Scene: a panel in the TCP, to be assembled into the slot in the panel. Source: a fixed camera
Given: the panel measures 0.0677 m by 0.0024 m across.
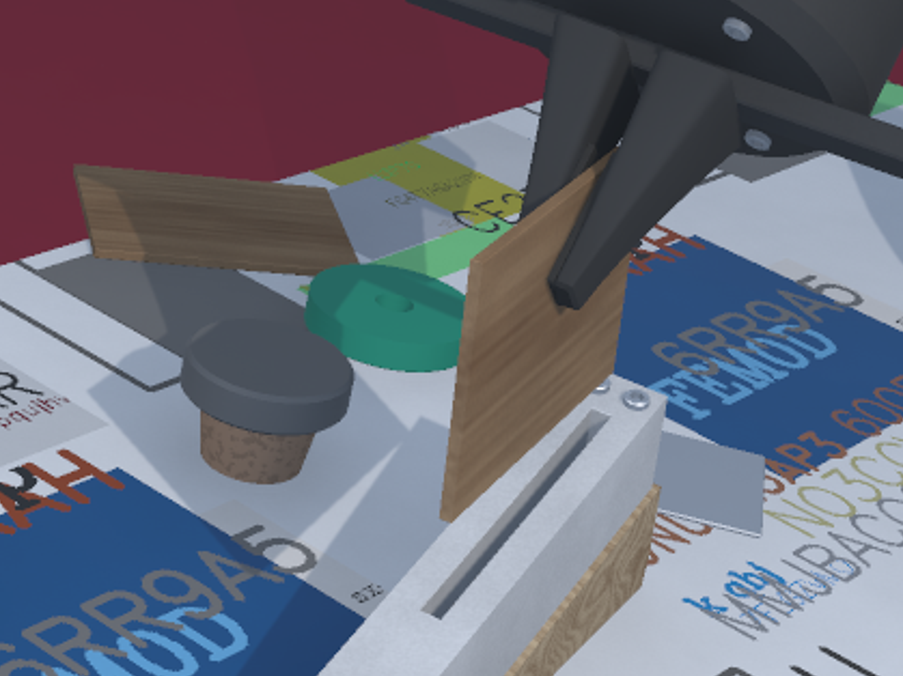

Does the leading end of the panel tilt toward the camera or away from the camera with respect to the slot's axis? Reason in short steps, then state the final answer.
If it were straight, the panel would be seen about 51° from end-on
It's seen about 60° from end-on
Its back end leans 60 - 51 = 9° away from the camera, so its leading end points toward the camera
=> toward
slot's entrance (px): (520, 507)
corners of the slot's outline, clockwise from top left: (592, 407), (610, 415), (440, 618), (420, 609)
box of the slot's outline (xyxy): [420, 407, 610, 618]
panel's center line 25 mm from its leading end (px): (546, 321)
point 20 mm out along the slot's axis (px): (532, 423)
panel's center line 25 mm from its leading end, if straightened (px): (546, 333)
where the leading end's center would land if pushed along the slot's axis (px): (521, 505)
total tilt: 9°
